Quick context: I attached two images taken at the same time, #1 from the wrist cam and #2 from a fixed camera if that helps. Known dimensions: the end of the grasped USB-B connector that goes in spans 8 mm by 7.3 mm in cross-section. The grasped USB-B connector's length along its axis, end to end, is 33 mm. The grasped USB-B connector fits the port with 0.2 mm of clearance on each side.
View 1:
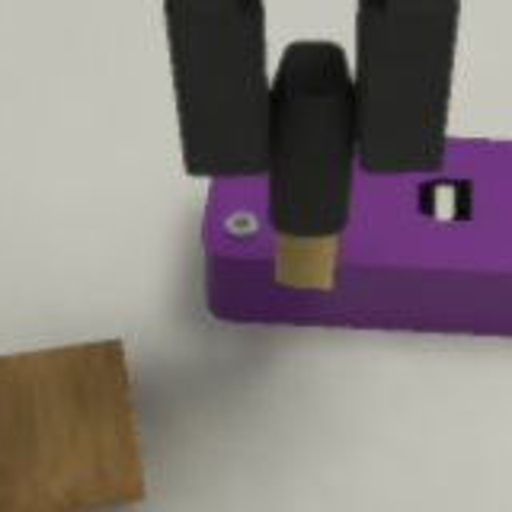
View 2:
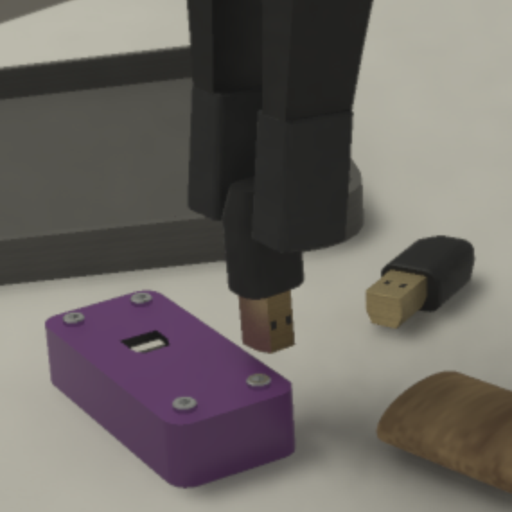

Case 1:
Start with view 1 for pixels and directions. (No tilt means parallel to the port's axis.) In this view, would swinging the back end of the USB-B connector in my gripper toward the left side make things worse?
No
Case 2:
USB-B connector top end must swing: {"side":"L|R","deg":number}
{"side":"L","deg":2.6}
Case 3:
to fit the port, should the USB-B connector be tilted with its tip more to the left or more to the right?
right
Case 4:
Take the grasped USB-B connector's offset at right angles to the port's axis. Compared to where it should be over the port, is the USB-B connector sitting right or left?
left
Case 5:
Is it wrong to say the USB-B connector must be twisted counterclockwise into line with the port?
Yes
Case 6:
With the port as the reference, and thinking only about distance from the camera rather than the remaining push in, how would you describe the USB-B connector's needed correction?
Further from the camera
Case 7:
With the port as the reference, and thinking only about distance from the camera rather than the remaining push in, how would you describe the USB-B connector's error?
Closer to the camera than the target
